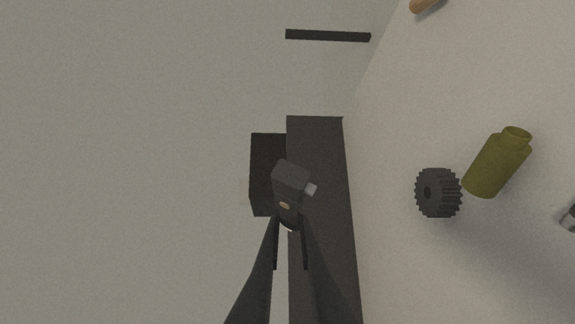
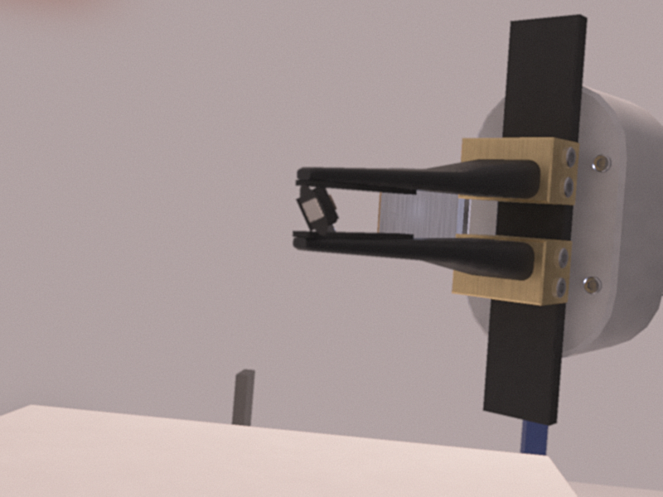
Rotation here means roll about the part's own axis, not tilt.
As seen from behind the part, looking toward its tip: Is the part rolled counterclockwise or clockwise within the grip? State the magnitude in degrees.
Clockwise, 28°
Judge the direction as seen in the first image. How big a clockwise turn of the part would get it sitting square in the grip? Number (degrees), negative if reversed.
-28
